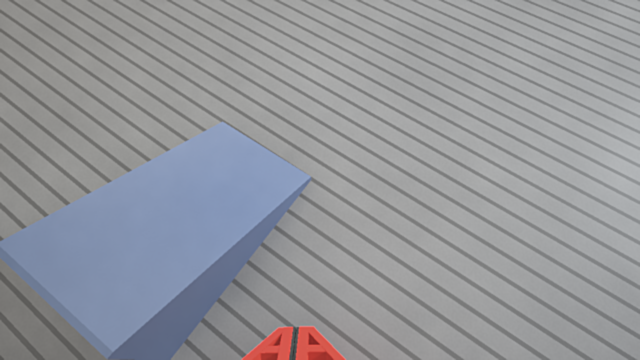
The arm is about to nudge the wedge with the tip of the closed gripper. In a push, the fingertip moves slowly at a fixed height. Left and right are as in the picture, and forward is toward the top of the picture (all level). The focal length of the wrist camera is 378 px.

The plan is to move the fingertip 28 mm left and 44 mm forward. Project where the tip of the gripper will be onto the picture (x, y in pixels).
[224, 210]

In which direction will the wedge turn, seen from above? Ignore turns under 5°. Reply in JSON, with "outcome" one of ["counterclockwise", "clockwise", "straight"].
{"outcome": "counterclockwise"}
